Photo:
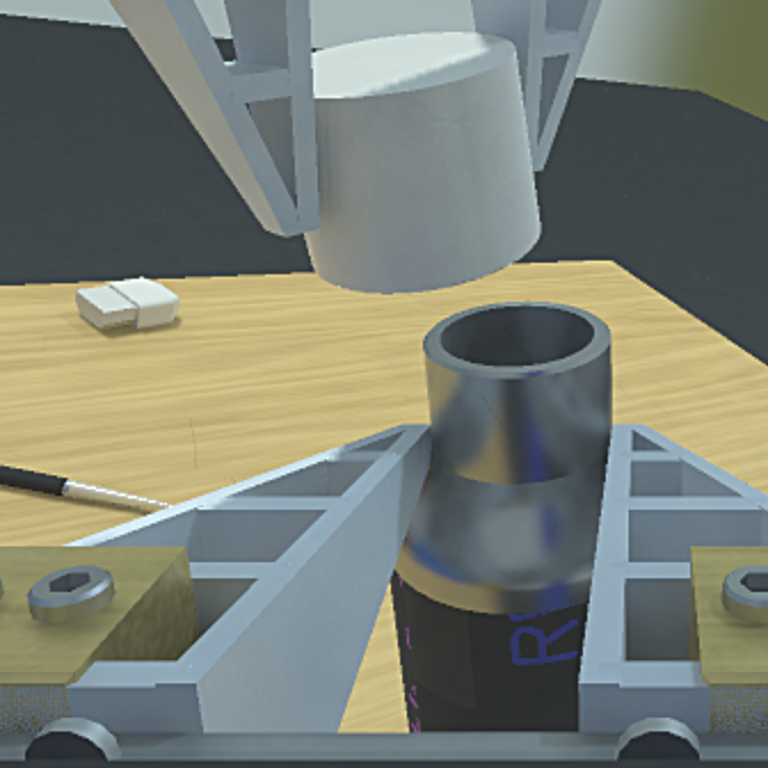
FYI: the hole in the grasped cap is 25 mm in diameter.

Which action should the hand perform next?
Swing the grasped cap's back end 5° right and 5° away from the camera, pivoting on its leading end. Shift the grasped cap 10 mm right and 4 mm towards the camera. Then push it straight on.
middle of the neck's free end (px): (517, 334)
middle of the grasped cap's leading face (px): (428, 243)
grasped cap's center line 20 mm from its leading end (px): (396, 84)
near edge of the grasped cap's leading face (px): (428, 292)
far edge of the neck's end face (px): (512, 301)
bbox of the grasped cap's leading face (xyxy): [314, 201, 540, 295]
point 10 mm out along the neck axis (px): (513, 260)
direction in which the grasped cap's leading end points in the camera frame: [0.08, 0.86, 0.50]

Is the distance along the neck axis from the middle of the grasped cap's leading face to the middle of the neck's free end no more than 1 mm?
no
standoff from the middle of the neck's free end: 12 mm
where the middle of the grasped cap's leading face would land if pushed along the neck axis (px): (436, 329)
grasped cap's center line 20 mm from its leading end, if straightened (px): (413, 80)
